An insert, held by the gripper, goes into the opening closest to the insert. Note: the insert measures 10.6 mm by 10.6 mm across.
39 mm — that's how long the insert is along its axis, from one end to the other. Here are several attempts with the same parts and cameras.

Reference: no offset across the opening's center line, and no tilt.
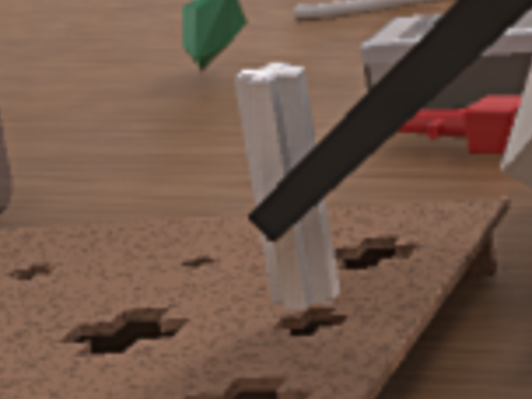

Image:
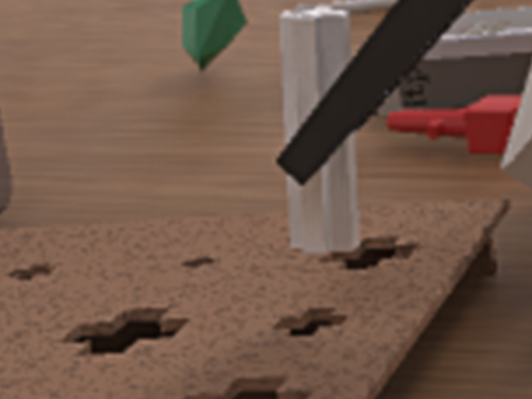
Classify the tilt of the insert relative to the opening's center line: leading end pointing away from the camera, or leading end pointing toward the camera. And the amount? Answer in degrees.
Toward, 6°
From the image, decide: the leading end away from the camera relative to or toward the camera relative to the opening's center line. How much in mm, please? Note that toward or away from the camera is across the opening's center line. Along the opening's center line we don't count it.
0 mm
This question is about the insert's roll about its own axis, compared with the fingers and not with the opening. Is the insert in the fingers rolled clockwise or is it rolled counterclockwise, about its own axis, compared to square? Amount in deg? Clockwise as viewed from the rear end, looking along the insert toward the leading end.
0°
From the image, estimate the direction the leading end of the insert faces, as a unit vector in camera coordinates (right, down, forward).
[0.04, 1.00, 0.09]
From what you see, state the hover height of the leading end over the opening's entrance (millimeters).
11 mm

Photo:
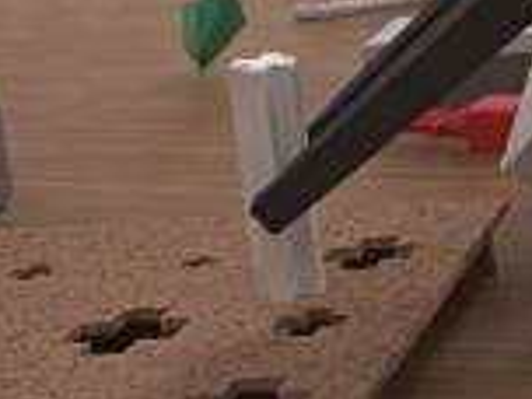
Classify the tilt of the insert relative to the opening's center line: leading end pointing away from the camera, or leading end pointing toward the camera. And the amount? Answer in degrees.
Away, 1°
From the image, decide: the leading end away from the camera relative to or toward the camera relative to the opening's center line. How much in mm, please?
Toward, 3 mm
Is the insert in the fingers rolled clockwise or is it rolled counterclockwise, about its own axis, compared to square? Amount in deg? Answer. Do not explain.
Clockwise, 13°
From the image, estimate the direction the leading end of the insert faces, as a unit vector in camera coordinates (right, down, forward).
[0.09, 0.97, 0.22]
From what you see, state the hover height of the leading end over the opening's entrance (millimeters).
6 mm

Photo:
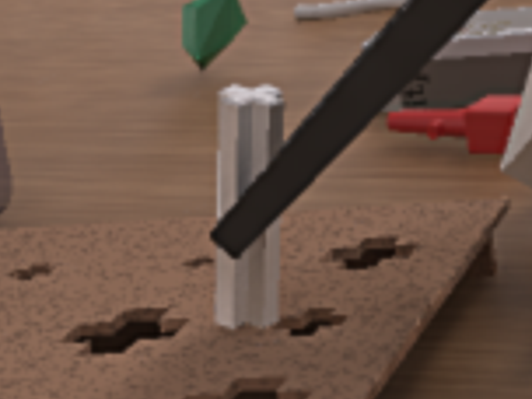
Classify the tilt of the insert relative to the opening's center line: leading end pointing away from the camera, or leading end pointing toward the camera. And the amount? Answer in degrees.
Away, 5°
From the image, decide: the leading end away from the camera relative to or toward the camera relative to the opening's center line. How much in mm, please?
Away, 4 mm
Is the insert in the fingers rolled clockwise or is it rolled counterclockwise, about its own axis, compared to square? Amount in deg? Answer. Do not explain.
Clockwise, 29°
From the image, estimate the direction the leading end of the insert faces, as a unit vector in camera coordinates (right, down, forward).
[-0.06, 0.96, 0.26]
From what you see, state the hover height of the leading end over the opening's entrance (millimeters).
1 mm

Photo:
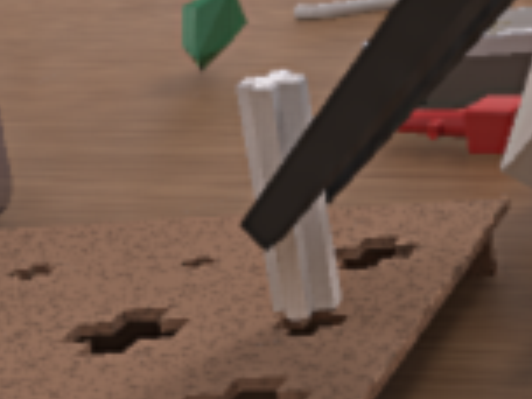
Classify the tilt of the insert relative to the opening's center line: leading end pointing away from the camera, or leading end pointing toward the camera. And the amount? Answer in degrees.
0°
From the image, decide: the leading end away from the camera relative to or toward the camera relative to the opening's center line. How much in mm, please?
0 mm
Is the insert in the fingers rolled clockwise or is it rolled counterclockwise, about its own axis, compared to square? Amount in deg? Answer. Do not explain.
Counterclockwise, 9°
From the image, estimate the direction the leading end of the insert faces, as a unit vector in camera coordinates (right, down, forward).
[0.13, 0.97, 0.21]
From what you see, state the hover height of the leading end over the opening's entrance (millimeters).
2 mm

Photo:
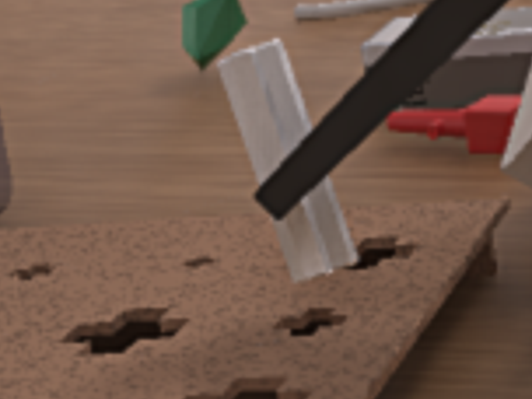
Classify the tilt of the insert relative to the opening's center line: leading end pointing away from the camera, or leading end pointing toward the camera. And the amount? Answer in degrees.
Toward, 16°
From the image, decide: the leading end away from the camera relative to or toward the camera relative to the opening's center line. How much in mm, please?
Away, 2 mm
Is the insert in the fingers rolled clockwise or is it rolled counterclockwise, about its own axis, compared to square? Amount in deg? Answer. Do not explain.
Counterclockwise, 6°
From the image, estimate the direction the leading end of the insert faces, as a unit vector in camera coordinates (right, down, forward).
[0.34, 0.94, -0.04]
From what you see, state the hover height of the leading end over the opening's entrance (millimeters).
7 mm

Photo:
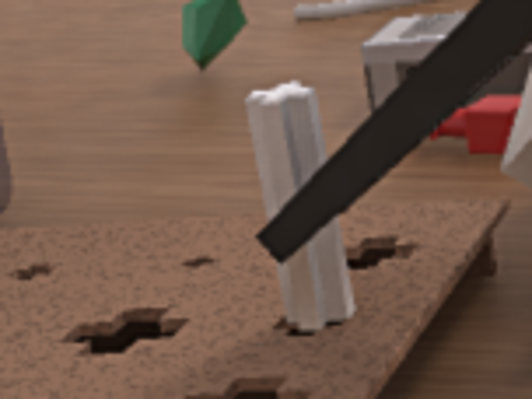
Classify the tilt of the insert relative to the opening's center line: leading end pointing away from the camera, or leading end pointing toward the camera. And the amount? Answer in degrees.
0°
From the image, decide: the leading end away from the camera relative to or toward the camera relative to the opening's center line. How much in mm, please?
Toward, 1 mm
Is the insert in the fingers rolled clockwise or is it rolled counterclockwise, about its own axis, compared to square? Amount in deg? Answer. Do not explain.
Counterclockwise, 5°
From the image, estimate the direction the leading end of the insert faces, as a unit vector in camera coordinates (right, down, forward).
[0.15, 0.97, 0.22]
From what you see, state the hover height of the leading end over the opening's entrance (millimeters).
0 mm
